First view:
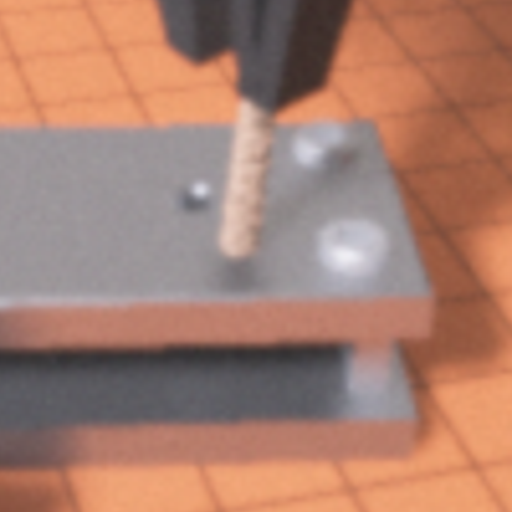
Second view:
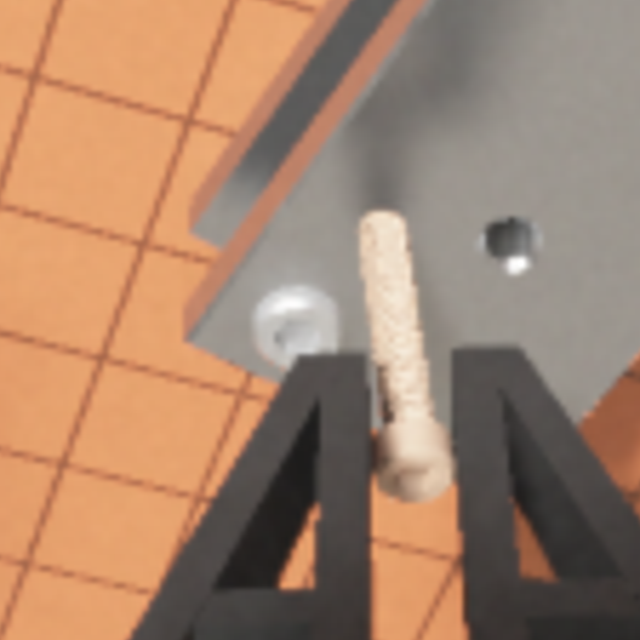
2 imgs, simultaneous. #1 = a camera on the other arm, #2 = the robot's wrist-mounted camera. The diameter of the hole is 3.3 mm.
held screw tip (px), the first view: [239, 248]
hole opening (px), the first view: [194, 199]
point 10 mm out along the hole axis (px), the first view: [198, 94]
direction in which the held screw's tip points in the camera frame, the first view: [-0.10, 0.88, 0.47]
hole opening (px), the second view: [511, 243]
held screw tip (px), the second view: [381, 227]
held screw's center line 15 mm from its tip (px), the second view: [405, 403]
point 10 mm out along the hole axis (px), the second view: [527, 340]
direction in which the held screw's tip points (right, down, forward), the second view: [-0.09, -0.65, 0.76]
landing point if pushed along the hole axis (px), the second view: [381, 224]
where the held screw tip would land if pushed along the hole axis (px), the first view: [238, 251]
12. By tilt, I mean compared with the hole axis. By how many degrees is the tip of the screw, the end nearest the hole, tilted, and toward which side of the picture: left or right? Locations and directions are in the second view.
2° to the left
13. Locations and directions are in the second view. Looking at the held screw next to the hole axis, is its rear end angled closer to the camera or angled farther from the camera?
farther
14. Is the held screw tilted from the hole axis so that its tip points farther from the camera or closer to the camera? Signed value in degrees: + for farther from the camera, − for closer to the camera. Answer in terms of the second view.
-8
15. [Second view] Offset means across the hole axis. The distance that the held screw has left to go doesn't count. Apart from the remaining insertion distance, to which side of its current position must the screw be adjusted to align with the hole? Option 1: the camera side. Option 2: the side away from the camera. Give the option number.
2
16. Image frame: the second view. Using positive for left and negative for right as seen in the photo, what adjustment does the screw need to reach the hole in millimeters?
-8 mm
